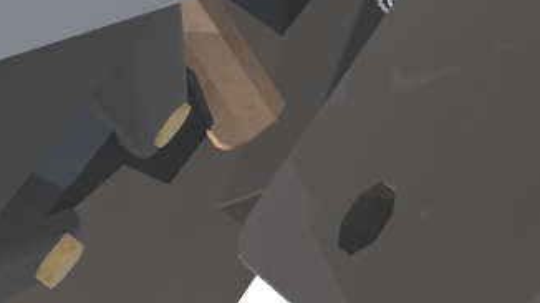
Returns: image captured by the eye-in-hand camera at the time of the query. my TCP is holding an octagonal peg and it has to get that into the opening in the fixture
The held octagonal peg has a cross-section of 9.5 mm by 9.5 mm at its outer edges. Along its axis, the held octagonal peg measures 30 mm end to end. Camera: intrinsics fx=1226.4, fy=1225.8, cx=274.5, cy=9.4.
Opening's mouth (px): [366, 217]
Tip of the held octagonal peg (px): [252, 127]
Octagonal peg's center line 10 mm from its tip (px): [209, 61]
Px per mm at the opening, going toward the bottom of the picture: 7.4
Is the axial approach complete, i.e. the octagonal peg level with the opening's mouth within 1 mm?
No
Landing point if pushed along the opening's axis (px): [388, 226]
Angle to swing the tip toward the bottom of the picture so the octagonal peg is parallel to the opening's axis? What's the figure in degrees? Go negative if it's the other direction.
-19.9
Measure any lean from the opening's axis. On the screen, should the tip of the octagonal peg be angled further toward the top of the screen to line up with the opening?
Yes
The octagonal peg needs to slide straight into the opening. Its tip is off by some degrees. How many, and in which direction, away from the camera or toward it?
5.9 degrees, toward the camera.
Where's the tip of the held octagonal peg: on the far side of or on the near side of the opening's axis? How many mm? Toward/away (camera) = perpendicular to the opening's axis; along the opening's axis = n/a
6.2 mm to the near side
